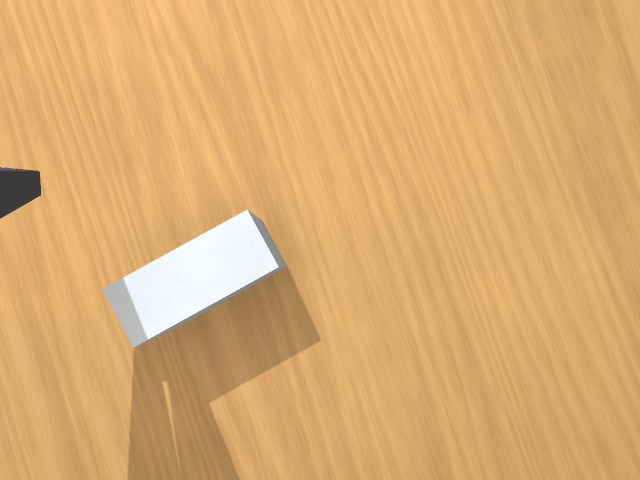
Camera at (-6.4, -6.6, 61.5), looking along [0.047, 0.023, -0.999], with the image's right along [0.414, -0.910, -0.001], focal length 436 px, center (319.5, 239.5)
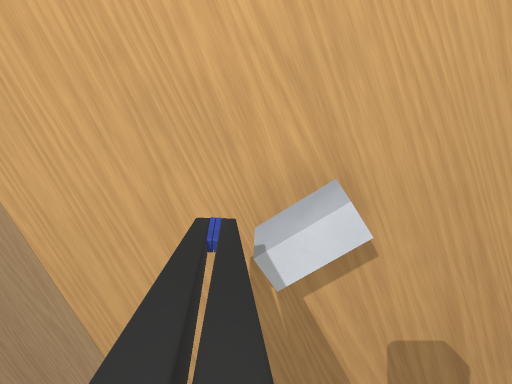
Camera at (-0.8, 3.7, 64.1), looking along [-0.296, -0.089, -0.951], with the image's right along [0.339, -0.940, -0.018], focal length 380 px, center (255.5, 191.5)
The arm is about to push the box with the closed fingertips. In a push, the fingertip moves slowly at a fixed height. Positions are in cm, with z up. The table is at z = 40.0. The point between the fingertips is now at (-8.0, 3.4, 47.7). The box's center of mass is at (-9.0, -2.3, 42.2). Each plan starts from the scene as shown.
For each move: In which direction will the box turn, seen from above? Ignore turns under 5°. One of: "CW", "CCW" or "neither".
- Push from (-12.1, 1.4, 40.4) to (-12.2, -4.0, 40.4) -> CCW
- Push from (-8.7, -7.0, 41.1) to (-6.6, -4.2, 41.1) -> CCW
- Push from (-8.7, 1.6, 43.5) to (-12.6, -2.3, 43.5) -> CCW
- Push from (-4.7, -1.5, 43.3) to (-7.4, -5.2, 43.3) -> CW
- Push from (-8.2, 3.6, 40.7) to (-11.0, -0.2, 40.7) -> CCW
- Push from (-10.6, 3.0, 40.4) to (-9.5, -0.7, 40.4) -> CCW
